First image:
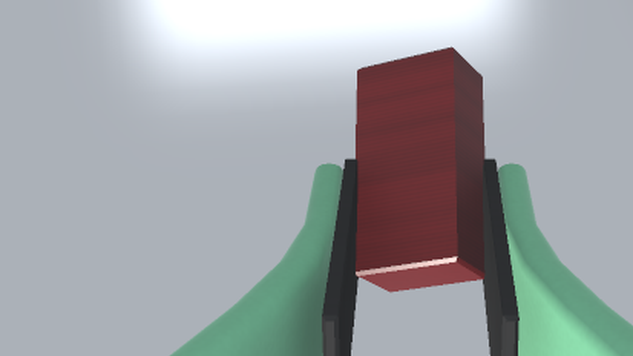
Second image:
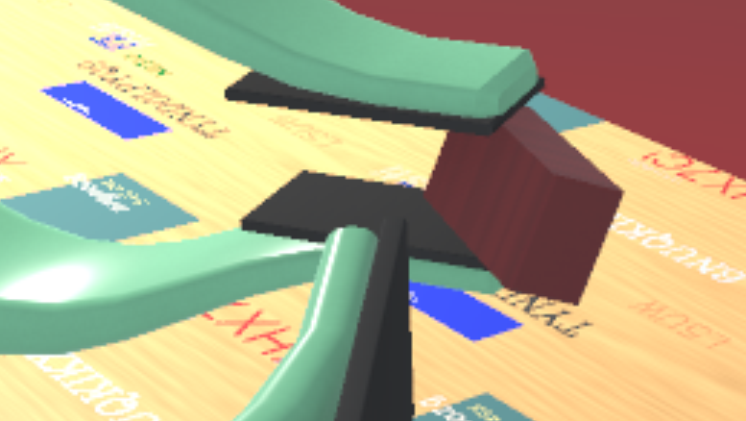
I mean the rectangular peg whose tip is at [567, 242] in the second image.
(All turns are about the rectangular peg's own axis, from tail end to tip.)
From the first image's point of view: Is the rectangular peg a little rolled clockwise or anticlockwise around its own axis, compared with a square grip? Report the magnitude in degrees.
anticlockwise, 26.4°
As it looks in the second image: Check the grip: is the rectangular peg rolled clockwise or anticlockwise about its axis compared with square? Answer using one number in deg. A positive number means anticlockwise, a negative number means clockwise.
-26.4
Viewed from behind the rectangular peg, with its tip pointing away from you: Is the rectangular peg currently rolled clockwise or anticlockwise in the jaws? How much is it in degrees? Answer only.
anticlockwise, 26.4°
